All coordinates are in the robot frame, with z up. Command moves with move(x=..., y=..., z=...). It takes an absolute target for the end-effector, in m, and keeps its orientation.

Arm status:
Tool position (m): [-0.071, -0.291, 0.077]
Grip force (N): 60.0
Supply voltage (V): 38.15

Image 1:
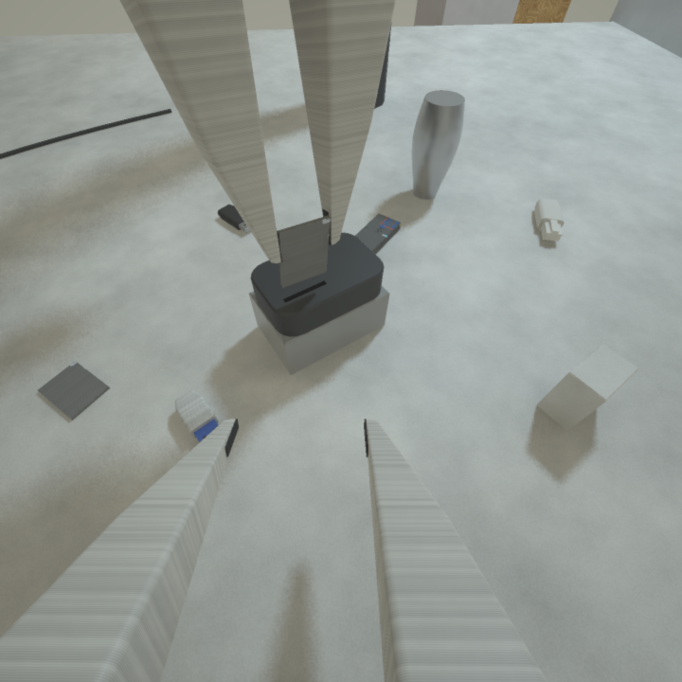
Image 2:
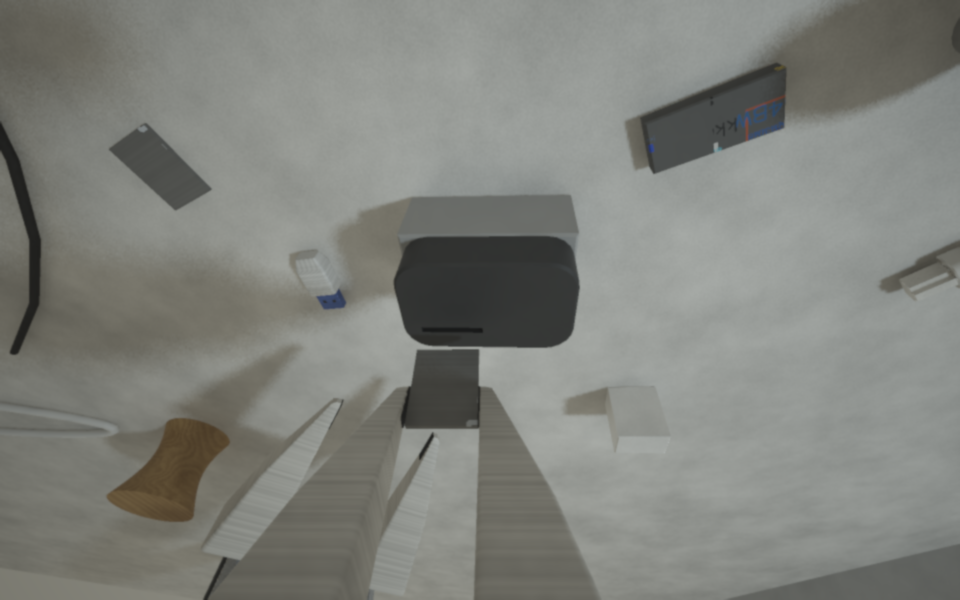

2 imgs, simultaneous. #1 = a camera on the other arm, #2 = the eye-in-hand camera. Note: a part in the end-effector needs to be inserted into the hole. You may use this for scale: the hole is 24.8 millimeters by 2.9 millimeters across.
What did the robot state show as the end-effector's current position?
[-0.071, -0.291, 0.077]
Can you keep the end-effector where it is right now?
move(x=-0.071, y=-0.291, z=0.077)
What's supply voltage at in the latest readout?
38.15 V
